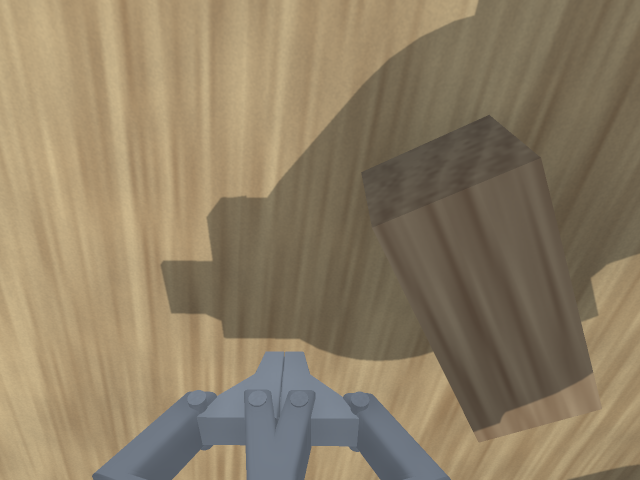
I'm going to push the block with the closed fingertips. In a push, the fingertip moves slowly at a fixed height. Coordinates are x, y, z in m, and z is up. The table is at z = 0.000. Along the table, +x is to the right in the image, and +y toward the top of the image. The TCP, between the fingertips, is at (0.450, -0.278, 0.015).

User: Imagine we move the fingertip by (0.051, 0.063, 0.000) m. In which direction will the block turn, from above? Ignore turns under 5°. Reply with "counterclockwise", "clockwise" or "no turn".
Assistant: clockwise

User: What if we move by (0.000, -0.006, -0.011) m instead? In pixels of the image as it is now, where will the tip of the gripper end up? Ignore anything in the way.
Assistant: (288, 351)

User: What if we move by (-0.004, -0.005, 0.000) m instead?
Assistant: (274, 377)

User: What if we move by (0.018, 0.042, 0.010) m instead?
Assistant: (352, 265)

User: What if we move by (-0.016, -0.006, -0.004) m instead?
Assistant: (234, 367)

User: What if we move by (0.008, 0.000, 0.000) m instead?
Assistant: (311, 365)
